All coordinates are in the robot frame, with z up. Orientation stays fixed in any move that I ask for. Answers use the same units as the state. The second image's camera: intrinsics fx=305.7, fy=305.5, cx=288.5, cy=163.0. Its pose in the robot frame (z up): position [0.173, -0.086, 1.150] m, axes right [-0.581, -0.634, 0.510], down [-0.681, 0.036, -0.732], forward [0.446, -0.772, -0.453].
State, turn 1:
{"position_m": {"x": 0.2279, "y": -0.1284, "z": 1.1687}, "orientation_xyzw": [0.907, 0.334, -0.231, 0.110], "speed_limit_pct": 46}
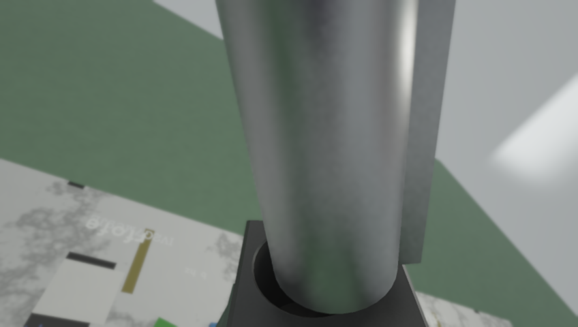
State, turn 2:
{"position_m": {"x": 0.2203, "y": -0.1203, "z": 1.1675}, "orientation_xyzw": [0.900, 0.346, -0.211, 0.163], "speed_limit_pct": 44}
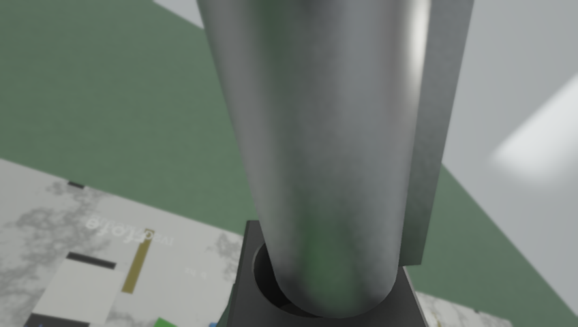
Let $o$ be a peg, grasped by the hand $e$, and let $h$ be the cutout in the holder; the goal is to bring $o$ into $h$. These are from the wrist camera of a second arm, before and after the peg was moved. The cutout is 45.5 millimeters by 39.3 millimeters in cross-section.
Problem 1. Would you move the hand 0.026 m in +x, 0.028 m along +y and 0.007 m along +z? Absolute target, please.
{"x": 0.2463, "y": -0.0923, "z": 1.1745}
